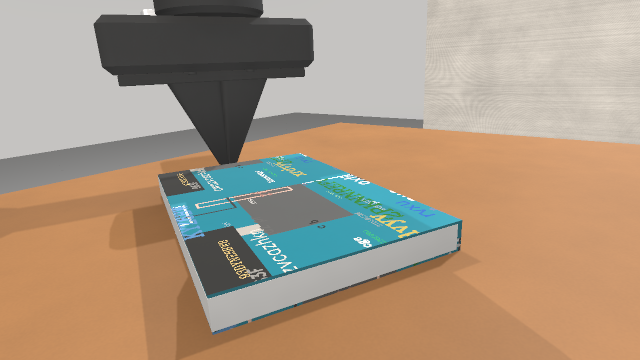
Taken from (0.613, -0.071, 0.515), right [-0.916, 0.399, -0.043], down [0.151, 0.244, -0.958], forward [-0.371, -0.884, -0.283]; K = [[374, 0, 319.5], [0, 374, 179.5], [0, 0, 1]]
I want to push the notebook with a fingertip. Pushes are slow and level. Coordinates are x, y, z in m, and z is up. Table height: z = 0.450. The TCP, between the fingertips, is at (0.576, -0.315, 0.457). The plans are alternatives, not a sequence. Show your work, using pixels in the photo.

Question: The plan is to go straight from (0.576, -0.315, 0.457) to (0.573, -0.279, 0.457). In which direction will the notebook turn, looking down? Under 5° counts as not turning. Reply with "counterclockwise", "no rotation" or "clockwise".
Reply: Center of mass: (275, 204)
Path: (228, 164) to (244, 176)
The line of the push goes through the center of mass.
That leaves almost no lever to turn it.
Answer: no rotation

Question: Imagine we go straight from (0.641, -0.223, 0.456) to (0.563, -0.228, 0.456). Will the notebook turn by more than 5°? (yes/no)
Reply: Center of mass: (275, 204)
Path: (97, 242) to (290, 202)
Looking along the push, its line passes 0.001 m right of the center of mass.
That leaves almost no lever to turn it.
Answer: no
